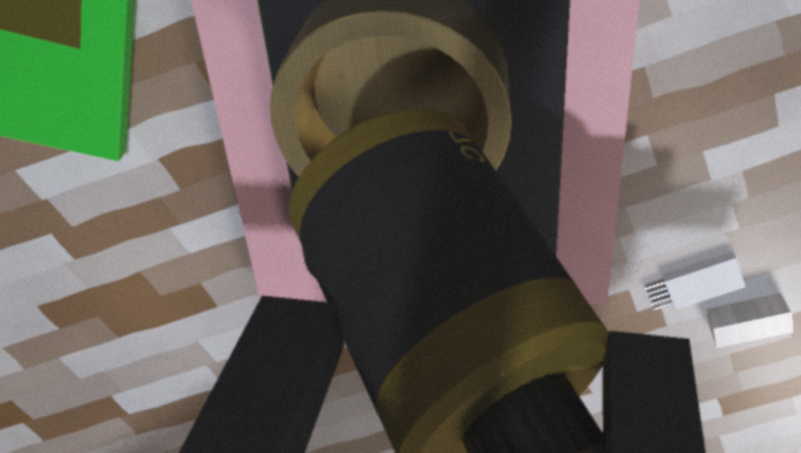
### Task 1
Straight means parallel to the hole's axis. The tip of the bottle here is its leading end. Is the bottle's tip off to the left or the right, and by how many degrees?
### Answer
The left, 31°
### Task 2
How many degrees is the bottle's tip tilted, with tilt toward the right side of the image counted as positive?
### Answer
-31°
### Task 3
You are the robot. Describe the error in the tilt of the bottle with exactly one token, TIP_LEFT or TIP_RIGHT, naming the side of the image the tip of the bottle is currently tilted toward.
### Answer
TIP_LEFT
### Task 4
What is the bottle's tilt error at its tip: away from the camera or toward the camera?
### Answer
The tip is off by 10° toward the camera.
